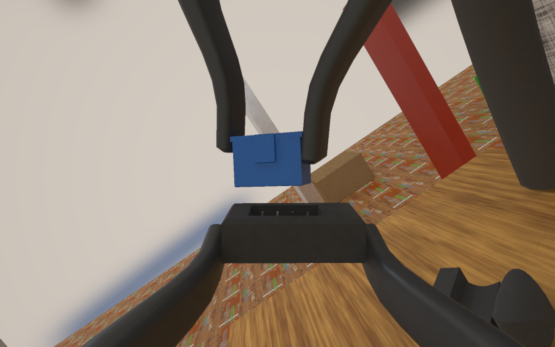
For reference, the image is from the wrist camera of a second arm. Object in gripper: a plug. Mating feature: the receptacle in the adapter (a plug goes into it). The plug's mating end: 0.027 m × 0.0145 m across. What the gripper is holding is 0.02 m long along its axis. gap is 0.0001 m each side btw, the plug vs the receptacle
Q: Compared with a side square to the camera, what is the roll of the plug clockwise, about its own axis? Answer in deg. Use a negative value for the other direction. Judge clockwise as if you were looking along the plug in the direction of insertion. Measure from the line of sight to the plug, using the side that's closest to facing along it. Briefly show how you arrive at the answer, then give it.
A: Across its leading end, its midline runs from (242, 186) to (306, 184)
Square to the camera, that would run from (239, 186) to (307, 183)
So it's rolled about 20° clockwise
Answer: 20

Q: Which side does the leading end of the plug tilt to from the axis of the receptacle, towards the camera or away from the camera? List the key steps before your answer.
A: If it were straight, the plug would be seen about 79° from end-on
It's seen about 87° from end-on
Its tail end leans 87 - 79 = 8° away from the camera, so its leading end points towards the camera
Answer: Towards

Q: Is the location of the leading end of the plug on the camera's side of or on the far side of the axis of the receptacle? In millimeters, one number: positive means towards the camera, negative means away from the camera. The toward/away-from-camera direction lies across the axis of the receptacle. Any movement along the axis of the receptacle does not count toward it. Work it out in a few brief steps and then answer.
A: Leading end at (273, 185), receptacle at (285, 210)
Gap along the axis ≈ 9.2 mm
Pushed straight in, it lands at (273, 207)
Its miss has a component of 2.4 px away from the camera
Scale that way ≈ 0.68 px/mm
Offset = 2.4 / 0.68 = 3.5 mm
Answer: -3.5

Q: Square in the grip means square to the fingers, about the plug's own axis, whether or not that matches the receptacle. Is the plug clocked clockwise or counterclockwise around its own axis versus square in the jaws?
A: Counterclockwise

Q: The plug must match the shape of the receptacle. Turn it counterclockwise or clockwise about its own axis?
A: Counterclockwise

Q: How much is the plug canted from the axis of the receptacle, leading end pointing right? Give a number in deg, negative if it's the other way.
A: 2
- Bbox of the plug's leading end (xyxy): [234, 183, 311, 187]
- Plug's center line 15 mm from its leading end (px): (271, 147)
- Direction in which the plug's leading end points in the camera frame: [0.04, 1.00, 0.02]
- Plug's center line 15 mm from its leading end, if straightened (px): (273, 147)
